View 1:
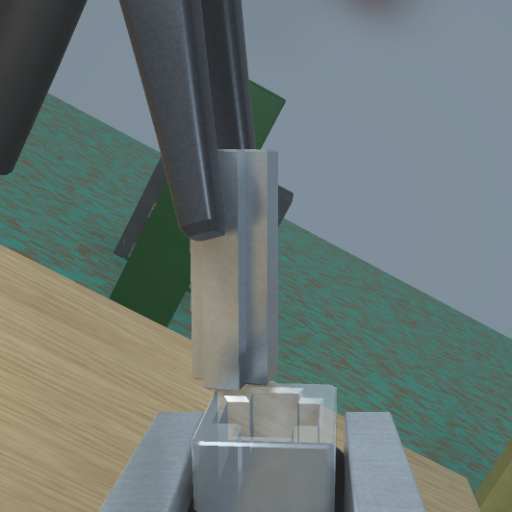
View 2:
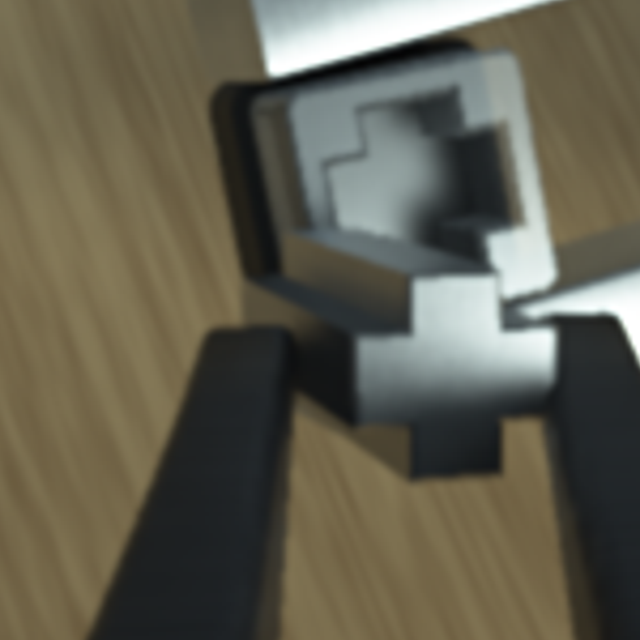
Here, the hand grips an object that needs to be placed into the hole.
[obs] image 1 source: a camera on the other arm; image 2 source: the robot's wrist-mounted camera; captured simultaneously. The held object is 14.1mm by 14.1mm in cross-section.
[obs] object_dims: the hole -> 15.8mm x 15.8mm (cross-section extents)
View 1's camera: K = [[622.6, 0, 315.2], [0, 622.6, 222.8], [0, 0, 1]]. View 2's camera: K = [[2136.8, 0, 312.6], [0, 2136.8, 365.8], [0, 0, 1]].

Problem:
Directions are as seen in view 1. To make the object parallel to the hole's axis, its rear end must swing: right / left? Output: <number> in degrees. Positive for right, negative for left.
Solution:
-1
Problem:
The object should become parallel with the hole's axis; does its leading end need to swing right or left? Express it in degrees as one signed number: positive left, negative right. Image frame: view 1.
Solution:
-1
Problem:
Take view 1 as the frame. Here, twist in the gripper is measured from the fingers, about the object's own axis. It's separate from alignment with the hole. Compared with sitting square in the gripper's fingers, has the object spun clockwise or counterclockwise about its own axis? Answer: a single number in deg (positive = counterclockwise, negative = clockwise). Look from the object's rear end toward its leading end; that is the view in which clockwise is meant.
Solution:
-2
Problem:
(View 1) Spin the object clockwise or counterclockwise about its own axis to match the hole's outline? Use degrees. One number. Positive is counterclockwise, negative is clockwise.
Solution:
10
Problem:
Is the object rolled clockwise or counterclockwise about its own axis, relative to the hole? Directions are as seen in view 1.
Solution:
clockwise
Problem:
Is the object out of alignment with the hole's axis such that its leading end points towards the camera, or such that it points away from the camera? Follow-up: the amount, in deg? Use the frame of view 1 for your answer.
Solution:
4° towards
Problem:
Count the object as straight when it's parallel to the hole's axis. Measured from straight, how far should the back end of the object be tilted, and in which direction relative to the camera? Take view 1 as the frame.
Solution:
4°, toward the camera
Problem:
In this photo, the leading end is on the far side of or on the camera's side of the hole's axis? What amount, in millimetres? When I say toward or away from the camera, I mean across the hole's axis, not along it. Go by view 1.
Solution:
12 mm to the far side
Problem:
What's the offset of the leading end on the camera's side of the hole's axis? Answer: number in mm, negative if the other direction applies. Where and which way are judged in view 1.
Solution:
-12
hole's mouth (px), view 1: (270, 410)
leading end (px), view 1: (235, 376)
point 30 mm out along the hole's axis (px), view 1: (268, 230)
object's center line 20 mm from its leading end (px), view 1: (234, 268)
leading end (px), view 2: (322, 311)
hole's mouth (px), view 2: (425, 194)
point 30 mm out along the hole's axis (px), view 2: (560, 210)
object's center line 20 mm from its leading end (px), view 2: (379, 339)
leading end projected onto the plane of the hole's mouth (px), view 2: (320, 310)
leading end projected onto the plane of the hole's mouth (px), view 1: (235, 380)
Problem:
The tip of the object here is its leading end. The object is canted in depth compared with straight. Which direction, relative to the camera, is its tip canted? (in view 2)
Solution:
Away from the camera
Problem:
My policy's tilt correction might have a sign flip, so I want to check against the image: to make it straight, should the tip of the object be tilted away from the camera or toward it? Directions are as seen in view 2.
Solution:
The tip should be tilted toward the camera.
